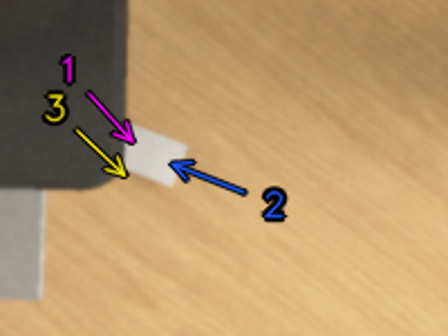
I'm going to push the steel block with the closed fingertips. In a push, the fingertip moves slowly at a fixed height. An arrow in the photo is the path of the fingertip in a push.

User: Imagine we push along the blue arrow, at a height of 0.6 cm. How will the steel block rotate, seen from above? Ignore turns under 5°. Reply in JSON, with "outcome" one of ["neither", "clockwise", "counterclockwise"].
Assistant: {"outcome": "neither"}
